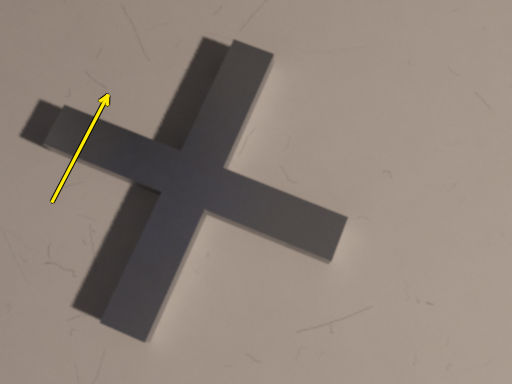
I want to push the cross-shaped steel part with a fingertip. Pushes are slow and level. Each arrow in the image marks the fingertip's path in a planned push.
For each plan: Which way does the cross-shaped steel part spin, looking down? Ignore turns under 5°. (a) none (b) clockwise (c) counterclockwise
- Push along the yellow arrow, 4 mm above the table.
b
